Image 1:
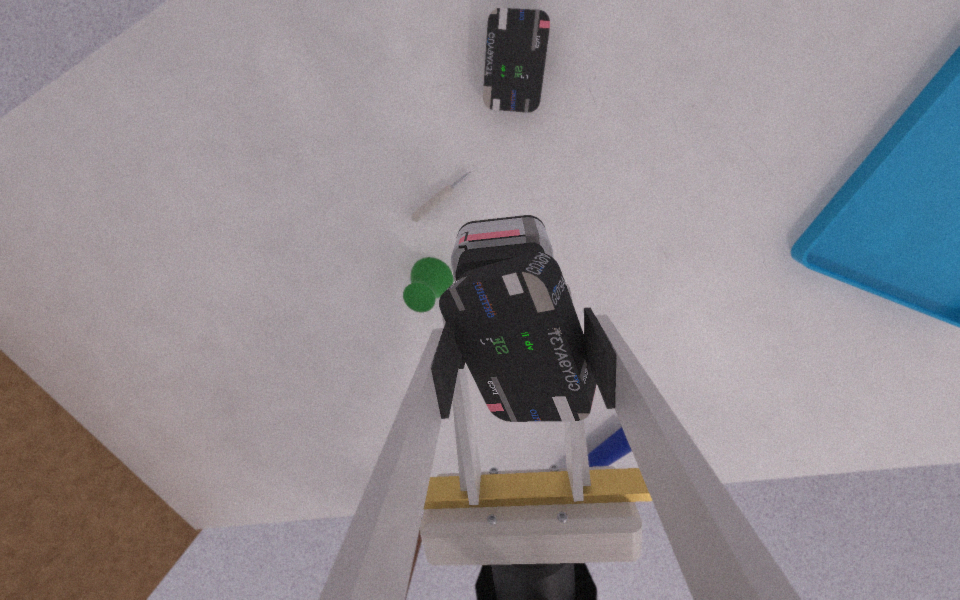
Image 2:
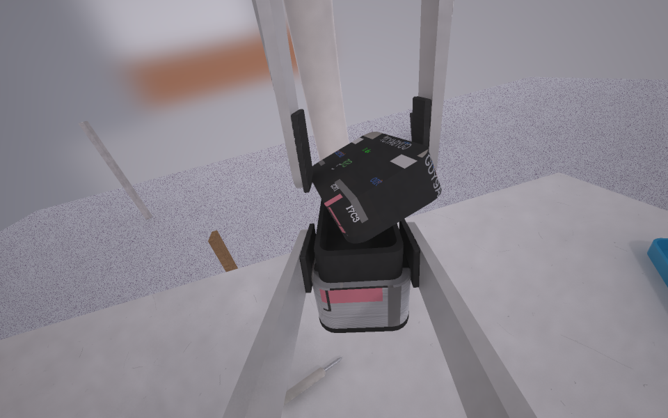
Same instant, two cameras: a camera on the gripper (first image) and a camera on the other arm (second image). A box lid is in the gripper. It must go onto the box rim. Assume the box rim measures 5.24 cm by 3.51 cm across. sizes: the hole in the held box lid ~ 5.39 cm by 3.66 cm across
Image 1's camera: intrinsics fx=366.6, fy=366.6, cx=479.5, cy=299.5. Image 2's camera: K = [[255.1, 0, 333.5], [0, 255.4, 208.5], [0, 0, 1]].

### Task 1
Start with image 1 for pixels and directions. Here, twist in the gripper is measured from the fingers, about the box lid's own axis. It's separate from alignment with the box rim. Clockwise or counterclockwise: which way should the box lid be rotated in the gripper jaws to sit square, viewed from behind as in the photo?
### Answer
Clockwise
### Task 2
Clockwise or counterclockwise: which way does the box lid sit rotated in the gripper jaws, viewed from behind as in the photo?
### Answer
Counterclockwise
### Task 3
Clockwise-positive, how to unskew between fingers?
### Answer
+17°
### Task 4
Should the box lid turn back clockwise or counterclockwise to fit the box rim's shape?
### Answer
clockwise
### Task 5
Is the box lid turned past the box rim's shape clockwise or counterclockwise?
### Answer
counterclockwise
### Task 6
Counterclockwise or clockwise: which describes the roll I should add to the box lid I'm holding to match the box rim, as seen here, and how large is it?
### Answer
Clockwise, 17°.
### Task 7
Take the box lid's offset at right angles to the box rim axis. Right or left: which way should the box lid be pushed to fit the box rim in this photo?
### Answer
It should be pushed to the left.
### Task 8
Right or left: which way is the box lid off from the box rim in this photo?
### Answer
It's off to the right.
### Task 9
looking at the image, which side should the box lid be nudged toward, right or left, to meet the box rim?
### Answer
left
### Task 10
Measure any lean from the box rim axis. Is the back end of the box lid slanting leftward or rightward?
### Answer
It slants leftward.
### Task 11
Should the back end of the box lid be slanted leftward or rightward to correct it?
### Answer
It should be slanted rightward.
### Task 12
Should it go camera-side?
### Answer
No.
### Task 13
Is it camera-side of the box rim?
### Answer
Yes.
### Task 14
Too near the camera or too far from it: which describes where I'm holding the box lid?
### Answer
Too near the camera.
